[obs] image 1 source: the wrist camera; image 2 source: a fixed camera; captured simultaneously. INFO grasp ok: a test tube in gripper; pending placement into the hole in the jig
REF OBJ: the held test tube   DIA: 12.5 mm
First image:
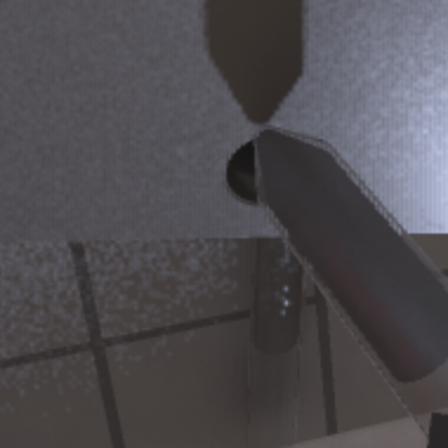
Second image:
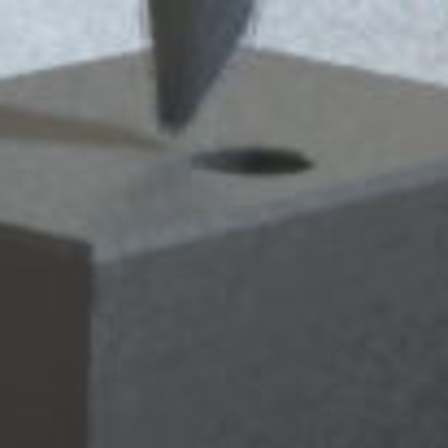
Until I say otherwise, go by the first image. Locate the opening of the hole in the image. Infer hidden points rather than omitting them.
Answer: (270, 171)
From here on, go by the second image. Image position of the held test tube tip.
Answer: (171, 132)
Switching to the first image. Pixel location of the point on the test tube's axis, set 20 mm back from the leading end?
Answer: (328, 215)
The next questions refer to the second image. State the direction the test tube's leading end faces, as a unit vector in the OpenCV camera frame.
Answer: [-0.22, 0.97, 0.03]
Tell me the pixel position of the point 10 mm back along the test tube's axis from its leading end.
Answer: (193, 37)
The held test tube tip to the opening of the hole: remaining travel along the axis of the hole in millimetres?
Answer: 2 mm
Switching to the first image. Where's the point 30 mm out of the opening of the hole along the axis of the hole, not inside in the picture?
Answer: (281, 334)
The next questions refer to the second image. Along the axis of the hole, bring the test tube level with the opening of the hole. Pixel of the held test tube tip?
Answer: (170, 149)
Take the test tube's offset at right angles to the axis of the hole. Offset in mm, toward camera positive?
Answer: -4 mm
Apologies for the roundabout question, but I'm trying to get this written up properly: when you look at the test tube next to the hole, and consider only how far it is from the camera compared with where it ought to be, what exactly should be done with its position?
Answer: Move it closer to the camera
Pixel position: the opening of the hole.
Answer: (248, 160)
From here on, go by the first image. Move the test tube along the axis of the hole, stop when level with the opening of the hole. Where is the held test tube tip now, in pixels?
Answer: (262, 126)
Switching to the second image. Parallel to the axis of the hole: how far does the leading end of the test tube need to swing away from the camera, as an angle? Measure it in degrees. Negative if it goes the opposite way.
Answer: 20.5
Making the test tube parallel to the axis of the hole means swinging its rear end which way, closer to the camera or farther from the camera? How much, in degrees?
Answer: 20.5° closer
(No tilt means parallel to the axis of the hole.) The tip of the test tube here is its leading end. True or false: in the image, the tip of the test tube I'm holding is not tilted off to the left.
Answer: False
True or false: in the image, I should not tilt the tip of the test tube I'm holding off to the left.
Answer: True
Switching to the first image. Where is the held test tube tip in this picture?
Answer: (263, 133)
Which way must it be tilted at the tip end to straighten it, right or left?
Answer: right
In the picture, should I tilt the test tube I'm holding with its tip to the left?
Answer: No
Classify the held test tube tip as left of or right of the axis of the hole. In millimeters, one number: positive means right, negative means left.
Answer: -1
